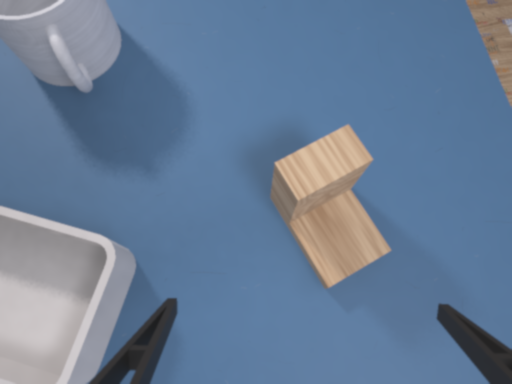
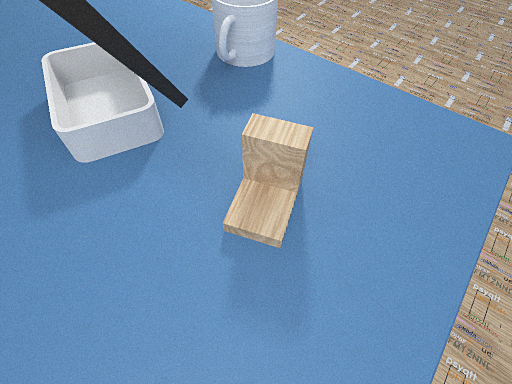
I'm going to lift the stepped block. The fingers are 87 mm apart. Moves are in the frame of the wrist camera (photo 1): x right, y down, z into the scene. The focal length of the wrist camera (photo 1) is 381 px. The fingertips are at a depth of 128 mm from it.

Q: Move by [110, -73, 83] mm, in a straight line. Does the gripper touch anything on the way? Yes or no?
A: No
